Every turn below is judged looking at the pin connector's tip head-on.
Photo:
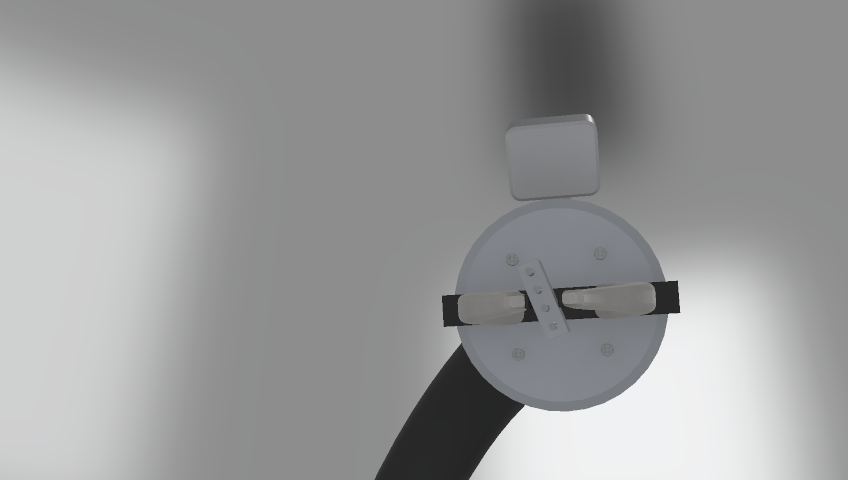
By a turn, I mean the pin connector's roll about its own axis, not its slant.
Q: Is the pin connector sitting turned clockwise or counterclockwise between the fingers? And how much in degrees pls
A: Counterclockwise, 19°
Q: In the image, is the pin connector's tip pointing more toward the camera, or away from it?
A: Toward
